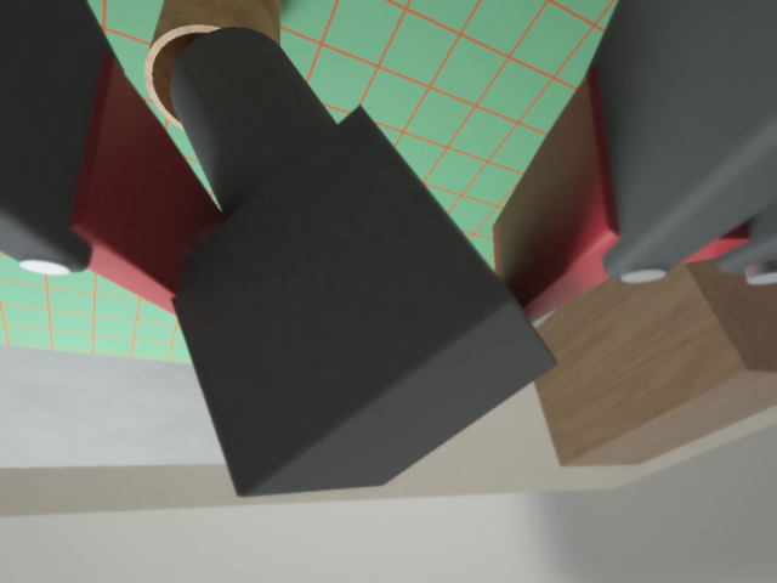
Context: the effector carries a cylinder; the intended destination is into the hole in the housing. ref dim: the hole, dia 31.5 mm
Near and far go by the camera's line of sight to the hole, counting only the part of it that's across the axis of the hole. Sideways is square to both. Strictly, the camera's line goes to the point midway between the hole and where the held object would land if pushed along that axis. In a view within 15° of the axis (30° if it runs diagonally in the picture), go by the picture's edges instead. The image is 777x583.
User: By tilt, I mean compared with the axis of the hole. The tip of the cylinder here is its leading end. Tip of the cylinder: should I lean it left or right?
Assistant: Right.

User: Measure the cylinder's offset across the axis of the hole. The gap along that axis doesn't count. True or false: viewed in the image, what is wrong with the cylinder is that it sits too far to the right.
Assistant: True

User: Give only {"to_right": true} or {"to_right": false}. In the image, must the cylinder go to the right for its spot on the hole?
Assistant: {"to_right": false}

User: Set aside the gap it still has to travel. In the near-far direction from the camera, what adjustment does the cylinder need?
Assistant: Move it farther from the camera.
